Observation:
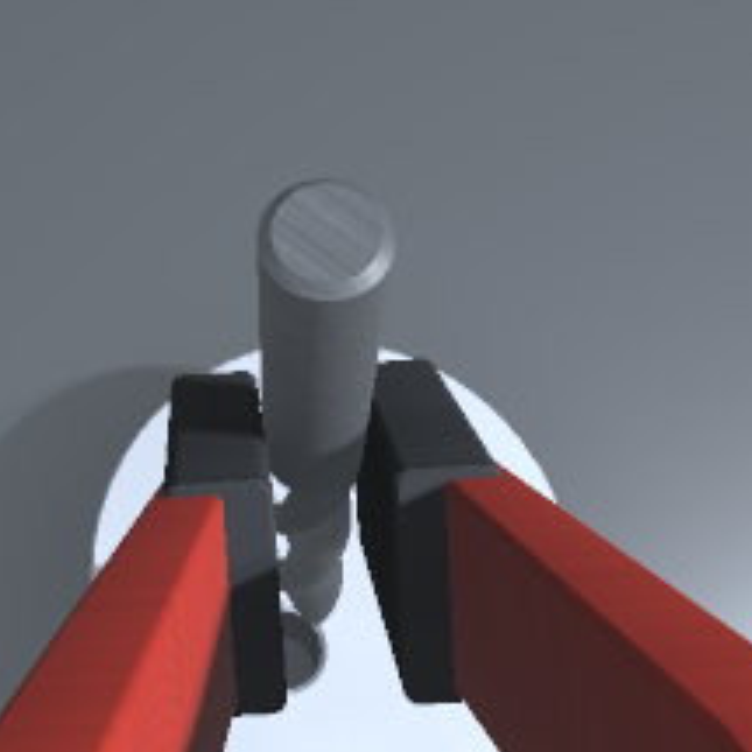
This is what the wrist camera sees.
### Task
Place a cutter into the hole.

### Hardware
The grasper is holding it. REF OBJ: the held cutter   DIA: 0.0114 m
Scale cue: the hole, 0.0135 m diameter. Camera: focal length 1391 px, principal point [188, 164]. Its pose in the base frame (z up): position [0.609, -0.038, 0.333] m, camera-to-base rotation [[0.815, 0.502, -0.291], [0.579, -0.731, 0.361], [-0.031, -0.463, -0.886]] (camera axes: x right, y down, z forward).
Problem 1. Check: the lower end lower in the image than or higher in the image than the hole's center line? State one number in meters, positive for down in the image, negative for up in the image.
-0.0027

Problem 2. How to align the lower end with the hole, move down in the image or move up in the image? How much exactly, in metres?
Down, 0.0027 m

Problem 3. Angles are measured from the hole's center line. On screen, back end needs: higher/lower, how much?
Lower, 3.3°

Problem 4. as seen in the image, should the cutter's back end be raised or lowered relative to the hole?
it should be lowered.

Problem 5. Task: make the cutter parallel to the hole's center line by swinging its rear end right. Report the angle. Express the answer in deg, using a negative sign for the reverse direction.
1.4

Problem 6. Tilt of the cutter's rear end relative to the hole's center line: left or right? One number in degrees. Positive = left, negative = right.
1.4

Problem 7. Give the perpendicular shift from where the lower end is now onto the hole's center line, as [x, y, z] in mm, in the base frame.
[0.0, -3.4, 0.0]

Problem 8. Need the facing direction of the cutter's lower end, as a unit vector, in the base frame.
[0.05, -0.03, -1.00]

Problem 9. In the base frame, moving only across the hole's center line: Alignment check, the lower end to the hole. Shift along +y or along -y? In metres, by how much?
-y, 0.0034 m

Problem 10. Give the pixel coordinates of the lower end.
[303, 591]

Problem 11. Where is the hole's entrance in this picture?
[283, 648]

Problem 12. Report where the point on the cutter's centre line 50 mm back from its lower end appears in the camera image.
[309, 490]

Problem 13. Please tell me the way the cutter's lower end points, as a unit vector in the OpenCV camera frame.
[0.05, 0.51, 0.86]

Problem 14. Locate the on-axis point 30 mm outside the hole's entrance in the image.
[289, 619]

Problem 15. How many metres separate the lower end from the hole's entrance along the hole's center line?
Hard to tell from nearly end-on: roughly 0.0310 to 0.0580 m. A side view would help.

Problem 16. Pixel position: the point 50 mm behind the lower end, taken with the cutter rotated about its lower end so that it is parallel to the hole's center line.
[320, 513]

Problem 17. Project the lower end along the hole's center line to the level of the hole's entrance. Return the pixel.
[294, 632]
